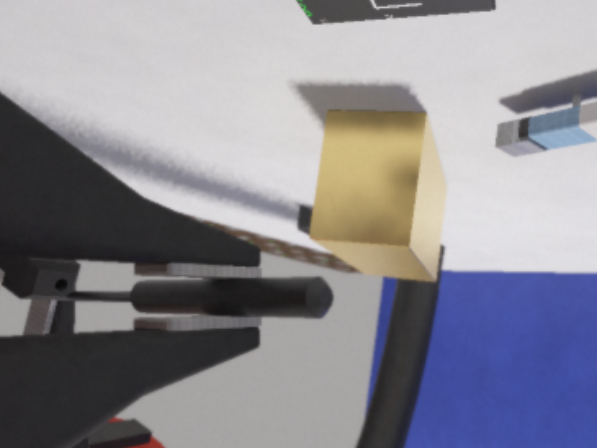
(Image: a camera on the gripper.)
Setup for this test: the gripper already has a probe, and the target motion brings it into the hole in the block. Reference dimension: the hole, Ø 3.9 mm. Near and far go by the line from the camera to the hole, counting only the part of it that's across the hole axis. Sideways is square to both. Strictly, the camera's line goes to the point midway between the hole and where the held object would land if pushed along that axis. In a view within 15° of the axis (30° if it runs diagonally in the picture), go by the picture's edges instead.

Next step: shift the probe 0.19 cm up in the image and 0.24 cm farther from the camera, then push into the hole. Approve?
No. Swing the probe's tail end 17.5 deg down in the image and 11.9 deg farther from the camera, pivoting on its tip. Then make that move, and guide it straight in.
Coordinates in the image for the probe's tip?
(66, 296)
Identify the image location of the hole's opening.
(61, 284)
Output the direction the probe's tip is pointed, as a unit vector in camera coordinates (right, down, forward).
[-0.82, 0.00, 0.57]
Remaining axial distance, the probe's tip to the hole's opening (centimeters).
0.86 cm
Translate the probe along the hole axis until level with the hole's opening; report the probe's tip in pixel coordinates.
(51, 286)
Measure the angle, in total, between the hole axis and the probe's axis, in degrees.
21.1 deg
